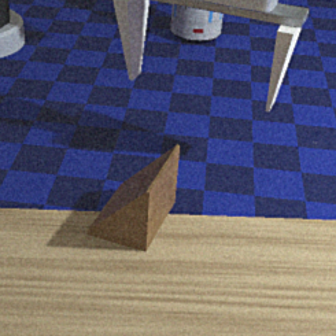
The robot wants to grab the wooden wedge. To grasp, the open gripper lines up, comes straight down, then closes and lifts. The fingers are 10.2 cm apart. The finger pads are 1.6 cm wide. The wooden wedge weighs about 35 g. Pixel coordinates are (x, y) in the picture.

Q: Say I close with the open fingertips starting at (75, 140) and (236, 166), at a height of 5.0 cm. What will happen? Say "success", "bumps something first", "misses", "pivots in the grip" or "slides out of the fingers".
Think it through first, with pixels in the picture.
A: Way in: clear.
Between the pads: nothing. They close 0.4 cm short of it.
Answer: misses
